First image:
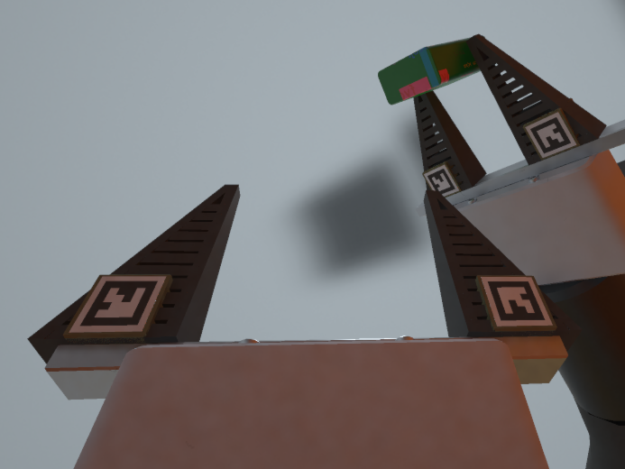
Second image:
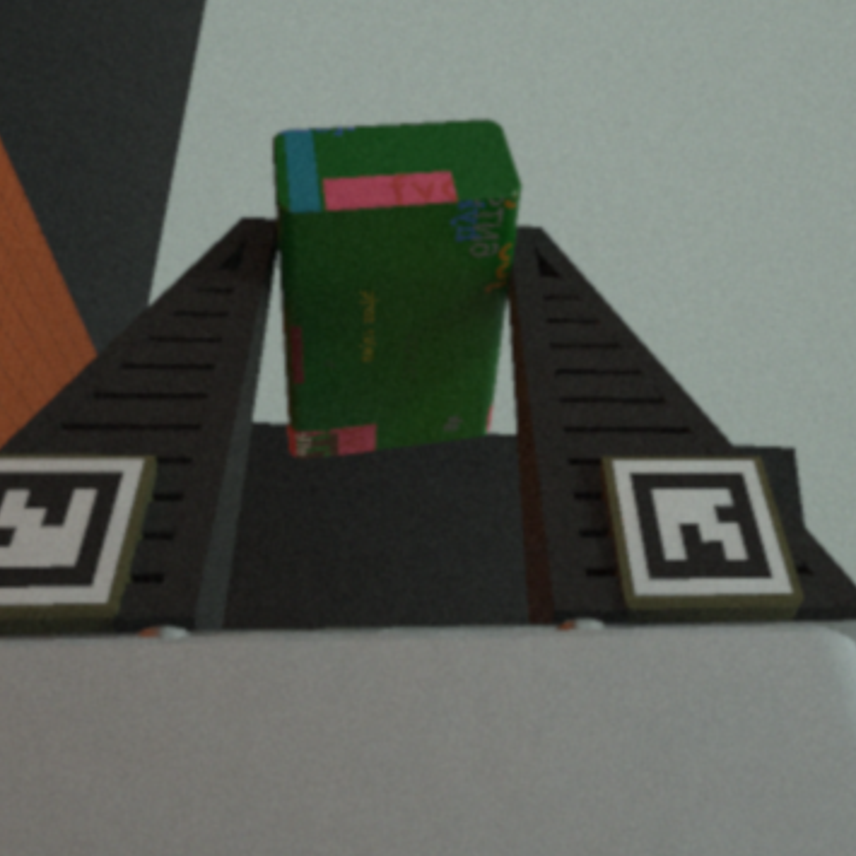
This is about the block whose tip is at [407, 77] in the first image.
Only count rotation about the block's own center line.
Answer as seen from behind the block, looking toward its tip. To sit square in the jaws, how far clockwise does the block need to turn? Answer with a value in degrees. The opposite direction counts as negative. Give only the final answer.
9
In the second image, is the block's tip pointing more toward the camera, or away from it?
Away
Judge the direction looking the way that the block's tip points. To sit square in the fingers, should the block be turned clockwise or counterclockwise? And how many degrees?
Clockwise, 9°
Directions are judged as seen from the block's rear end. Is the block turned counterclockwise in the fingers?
Yes
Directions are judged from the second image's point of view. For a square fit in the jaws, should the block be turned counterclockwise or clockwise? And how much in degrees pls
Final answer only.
Clockwise, 9°
